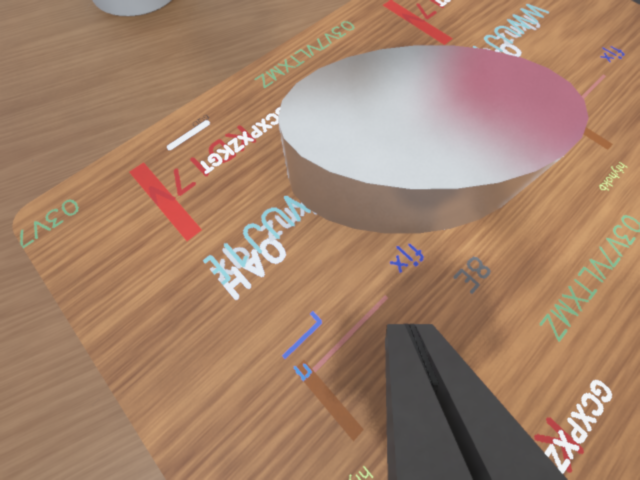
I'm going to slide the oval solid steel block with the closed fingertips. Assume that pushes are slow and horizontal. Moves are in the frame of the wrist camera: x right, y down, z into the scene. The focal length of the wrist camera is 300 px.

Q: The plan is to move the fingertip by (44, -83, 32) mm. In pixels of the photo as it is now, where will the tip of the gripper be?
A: (476, 147)

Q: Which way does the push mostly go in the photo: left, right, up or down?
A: up

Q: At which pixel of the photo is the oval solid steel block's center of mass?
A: (417, 143)

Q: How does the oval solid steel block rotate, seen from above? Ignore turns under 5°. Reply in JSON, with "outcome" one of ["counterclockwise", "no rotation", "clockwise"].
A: {"outcome": "counterclockwise"}

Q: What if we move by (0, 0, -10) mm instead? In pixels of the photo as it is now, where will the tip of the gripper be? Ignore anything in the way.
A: (415, 336)

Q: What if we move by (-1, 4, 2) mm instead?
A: (404, 338)

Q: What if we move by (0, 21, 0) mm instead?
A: (407, 381)

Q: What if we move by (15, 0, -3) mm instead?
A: (447, 331)
